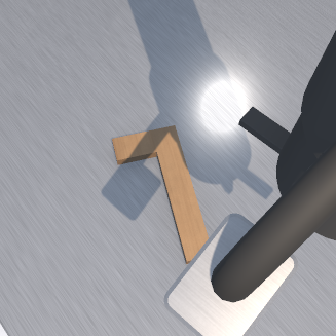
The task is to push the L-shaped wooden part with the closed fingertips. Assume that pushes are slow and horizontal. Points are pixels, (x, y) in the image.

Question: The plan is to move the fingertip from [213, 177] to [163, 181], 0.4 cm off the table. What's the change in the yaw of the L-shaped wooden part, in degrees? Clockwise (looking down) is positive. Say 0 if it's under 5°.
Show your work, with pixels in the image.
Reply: In the image, it goes mostly left.
The center of mass is at [169, 180].
The push's line passes through the center of mass.
Pushing left, through the center of mass, slides it with almost no turn.
Answer: 0
